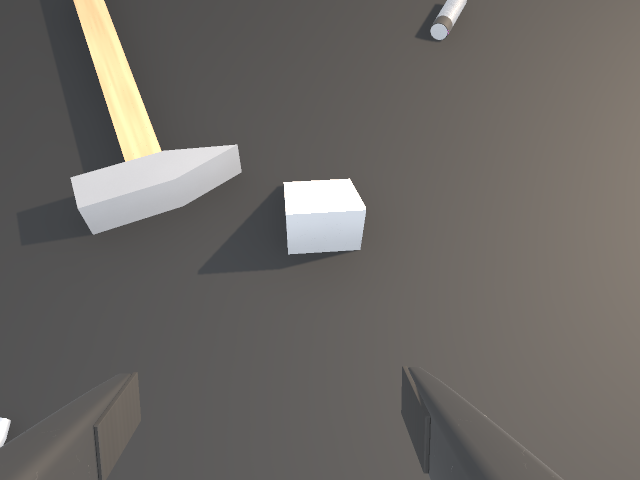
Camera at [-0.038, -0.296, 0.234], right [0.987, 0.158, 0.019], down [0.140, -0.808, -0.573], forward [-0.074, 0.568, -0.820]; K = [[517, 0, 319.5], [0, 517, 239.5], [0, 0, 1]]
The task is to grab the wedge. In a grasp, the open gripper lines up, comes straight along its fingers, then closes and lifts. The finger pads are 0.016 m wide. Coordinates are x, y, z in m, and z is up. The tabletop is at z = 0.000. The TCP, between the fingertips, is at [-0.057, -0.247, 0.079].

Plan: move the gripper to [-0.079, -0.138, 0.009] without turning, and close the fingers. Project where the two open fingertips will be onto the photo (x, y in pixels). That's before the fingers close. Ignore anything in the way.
[208, 233] and [356, 231]

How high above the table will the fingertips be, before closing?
0.009 m

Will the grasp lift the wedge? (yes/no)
no

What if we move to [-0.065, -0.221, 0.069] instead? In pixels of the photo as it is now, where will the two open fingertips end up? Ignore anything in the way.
[152, 328] and [380, 323]

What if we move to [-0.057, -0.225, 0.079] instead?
[164, 329] and [406, 324]

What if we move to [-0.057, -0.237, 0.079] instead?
[150, 365] and [403, 359]

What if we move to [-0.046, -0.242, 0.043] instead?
[200, 418] and [417, 413]

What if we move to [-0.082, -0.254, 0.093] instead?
[31, 388] and [319, 382]

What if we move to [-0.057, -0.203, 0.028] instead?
[208, 335] and [390, 331]
